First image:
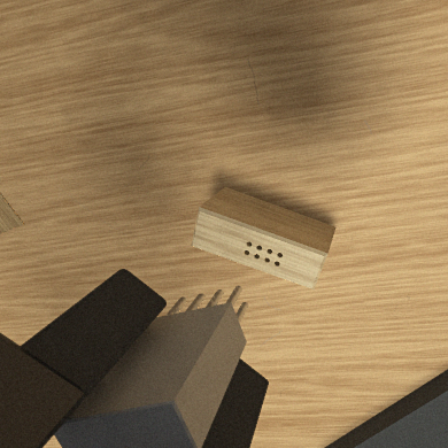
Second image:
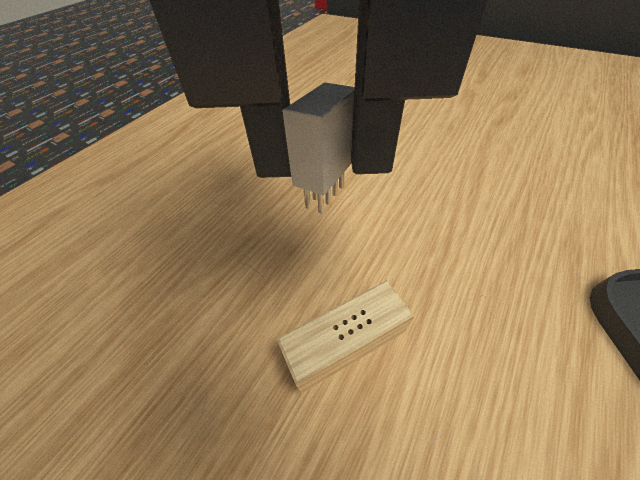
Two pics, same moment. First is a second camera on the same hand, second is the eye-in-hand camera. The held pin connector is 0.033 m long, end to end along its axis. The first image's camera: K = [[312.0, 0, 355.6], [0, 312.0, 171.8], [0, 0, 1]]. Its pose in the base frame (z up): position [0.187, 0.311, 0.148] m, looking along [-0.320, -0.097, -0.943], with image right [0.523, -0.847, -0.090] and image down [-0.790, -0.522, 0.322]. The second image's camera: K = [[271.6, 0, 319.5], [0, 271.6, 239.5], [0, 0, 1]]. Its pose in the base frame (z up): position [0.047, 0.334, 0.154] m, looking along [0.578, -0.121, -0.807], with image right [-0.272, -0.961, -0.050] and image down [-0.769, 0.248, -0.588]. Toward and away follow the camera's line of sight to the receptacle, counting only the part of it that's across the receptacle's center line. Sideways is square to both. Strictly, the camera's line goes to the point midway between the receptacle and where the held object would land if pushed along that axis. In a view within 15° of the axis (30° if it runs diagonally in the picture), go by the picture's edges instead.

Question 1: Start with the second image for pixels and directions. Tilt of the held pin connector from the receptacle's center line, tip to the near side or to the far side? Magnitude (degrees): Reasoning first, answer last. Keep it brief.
If it were straight, the held pin connector would be seen about 45° from end-on
It's seen about 52° from end-on
Its rear end leans 52 - 45 = 7° to the far side, so its tip points to the near side
=> 7 deg to the near side
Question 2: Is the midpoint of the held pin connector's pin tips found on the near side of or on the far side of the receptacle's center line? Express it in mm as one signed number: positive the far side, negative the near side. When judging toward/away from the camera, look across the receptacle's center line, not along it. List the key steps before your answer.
The second image: tip at [325, 196], receptacle at [352, 324]
The first image: tip at [214, 302], receptacle at [263, 254]
Let g be the gap along the axis, d the offset away from the second image's camera, and s the offset to the right in the second image
s ≈ -12.1 mm
In the second image it looks 41.2 mm out along the axis: 0.33 g + 0.94 d + 0.13 s = 41.2
In the first image it looks 16.4 mm out along the axis: 0.64 g - 0.73 d + 0.24 s = 16.4
Solving: g = 58.6 mm, d = 24.9 mm
=> 24.9
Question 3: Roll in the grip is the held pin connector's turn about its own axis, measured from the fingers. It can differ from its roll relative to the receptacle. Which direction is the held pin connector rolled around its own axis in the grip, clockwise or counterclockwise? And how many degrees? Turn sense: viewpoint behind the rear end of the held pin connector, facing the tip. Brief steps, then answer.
Across its tip, its midline runs from [317, 193] to [334, 199]
Square in the fingers, that would run from [315, 196] to [335, 196]
So it's rolled about 30° clockwise
=> 30 deg clockwise
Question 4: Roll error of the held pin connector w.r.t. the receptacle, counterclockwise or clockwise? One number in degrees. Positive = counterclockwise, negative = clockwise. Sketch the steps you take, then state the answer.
Across its tip, its midline runs from [317, 193] to [334, 199]
Matched to the receptacle, that would run from [321, 191] to [330, 201]
So it's rolled about 33° counterclockwise
=> 33
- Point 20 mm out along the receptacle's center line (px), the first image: [244, 282]
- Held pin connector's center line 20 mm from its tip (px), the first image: [170, 369]
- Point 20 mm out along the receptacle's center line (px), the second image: [354, 307]
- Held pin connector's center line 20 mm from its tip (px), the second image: [324, 143]
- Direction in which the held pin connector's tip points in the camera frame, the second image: [0.04, 0.67, 0.74]
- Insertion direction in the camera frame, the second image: [0.05, 0.59, 0.81]
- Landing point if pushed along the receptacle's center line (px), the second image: [329, 276]
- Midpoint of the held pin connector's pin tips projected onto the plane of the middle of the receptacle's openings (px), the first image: [283, 206]
